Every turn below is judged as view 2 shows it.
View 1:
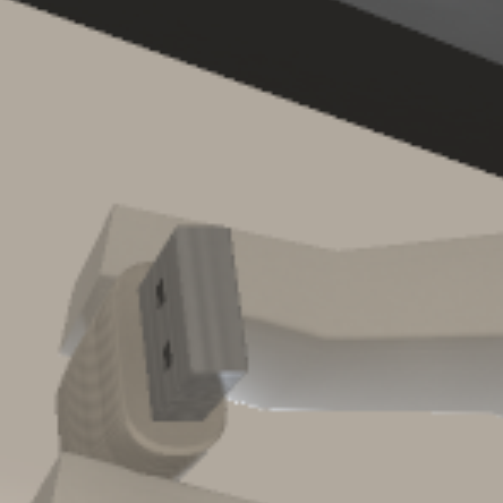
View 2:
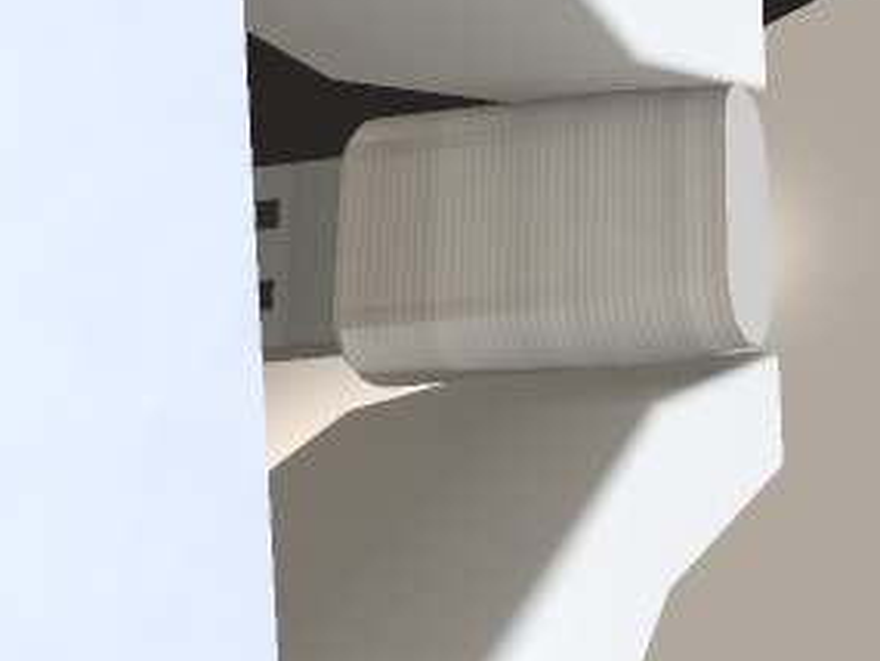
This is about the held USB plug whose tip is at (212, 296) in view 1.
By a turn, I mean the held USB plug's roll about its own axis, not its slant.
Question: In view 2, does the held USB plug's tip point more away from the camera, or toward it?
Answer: Away

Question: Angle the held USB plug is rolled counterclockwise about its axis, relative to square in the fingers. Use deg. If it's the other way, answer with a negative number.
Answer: -17
